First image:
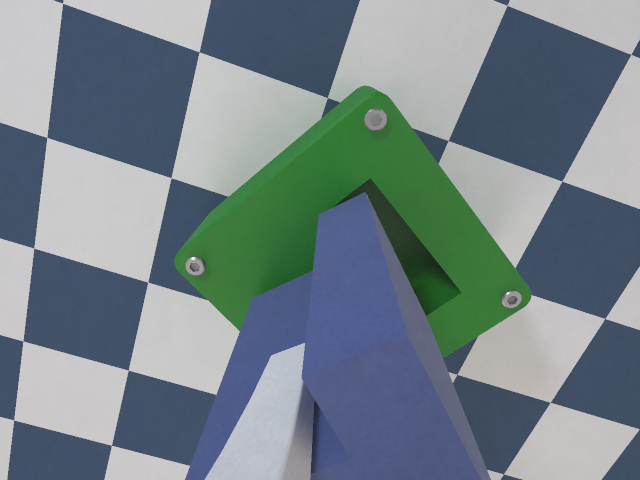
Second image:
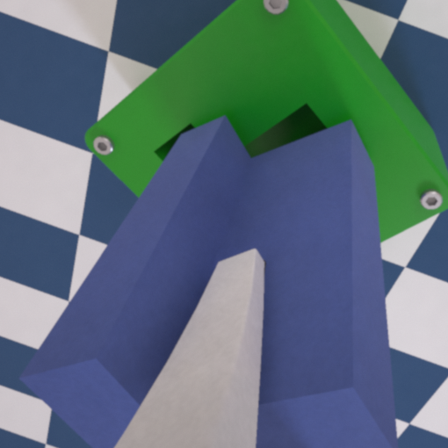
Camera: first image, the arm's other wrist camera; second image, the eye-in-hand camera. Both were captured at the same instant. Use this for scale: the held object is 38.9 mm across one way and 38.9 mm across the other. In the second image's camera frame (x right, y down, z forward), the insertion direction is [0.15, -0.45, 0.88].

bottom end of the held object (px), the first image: (329, 289)
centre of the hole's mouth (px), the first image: (355, 282)
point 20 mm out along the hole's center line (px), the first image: (360, 323)
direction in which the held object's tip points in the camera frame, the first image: [0.02, -0.33, 0.94]
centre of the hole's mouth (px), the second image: (261, 168)
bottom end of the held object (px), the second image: (288, 171)
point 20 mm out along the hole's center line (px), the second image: (245, 215)
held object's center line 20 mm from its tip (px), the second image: (277, 222)
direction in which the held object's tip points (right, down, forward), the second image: [0.14, -0.48, 0.87]
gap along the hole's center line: 2.1 mm
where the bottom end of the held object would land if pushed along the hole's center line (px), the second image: (289, 166)
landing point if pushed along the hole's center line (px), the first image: (329, 286)
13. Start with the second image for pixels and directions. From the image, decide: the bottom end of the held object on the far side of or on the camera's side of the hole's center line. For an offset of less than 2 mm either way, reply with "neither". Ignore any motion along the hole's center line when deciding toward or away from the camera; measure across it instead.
camera's side
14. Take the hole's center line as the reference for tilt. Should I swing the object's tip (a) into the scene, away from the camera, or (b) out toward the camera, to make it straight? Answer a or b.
a
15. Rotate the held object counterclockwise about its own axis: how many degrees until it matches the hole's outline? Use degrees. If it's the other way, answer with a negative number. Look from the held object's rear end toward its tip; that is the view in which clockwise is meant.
12
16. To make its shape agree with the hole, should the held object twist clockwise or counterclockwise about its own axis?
counterclockwise
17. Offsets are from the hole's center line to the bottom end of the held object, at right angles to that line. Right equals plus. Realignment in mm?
-6.4 mm
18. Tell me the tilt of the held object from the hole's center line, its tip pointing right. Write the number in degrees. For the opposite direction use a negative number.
-1
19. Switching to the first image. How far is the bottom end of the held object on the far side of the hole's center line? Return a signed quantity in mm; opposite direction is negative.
0.6
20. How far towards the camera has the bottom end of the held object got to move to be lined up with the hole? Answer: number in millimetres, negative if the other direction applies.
0.6
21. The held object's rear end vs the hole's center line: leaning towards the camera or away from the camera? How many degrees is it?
2 deg towards
